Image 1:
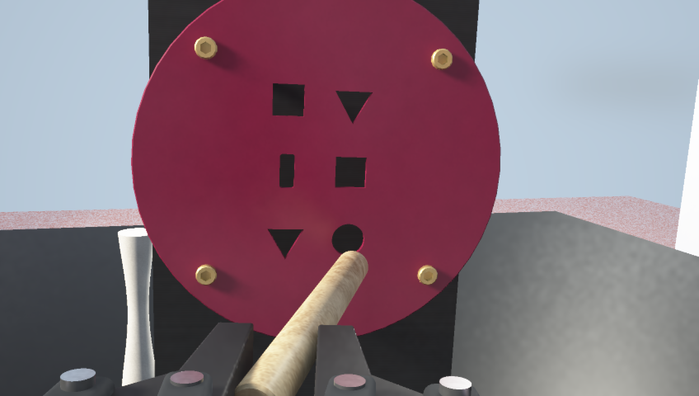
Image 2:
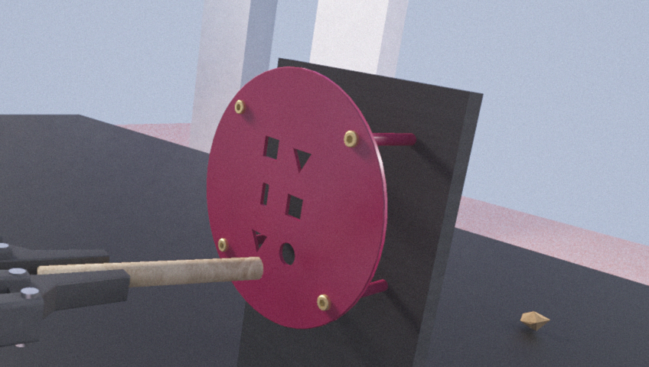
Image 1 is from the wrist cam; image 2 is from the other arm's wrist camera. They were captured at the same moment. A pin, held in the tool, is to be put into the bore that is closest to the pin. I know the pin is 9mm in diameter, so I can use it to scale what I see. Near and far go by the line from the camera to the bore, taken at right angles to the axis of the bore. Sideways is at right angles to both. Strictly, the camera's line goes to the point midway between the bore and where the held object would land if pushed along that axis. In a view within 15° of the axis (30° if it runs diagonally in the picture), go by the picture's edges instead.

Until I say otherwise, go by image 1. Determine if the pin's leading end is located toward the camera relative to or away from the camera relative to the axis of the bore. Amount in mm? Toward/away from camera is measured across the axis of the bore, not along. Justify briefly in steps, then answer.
Image 1: tip at (353, 265), bore at (348, 239)
Image 2: tip at (259, 268), bore at (286, 254)
Let g be the gap along the axis, d the offset away from image 1's camera, and s the offset to the right in image 1
s ≈ -1.9 mm
In image 1 it looks 7.1 mm out along the axis: 0.28 g + 0.96 d + 0.02 s = 7.1
In image 2 it looks 11.8 mm out along the axis: 0.75 g + 0.01 d - 0.66 s = 11.8
Solving: g = 14.0 mm, d = 3.3 mm
Answer: 3.3 mm away

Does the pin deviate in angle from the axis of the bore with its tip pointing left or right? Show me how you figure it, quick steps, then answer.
Tip at (353, 265)
50 mm back along its center line: (305, 335)
If it were straight, that would be at (384, 336)
The difference has a component of 72.1 px left
At about 4.9 px/mm, that's 72.1 / 4.9 = 14.7 mm
Its rear end leans asin(14.7 / 50) = 17° that way, so its tip points right
Answer: Right

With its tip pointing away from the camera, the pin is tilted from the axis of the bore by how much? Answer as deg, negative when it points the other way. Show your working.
Tip at (353, 265)
50 mm back along its center line: (305, 335)
If it were straight, that would be at (384, 336)
The difference has a component of 30.0 px toward the camera
At about 4.55 px/mm, that's 30.0 / 4.55 = 6.6 mm
Its rear end leans asin(6.6 / 50) = 8° that way, so its tip points away from the camera
Answer: 8
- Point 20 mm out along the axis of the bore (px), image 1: (357, 258)
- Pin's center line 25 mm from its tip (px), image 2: (198, 271)
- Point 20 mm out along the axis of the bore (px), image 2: (249, 261)
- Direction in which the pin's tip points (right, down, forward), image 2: [0.88, 0.02, 0.47]
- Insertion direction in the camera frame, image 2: [0.69, -0.05, 0.72]
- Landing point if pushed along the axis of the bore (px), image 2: (285, 262)
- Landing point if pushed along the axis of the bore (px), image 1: (347, 252)
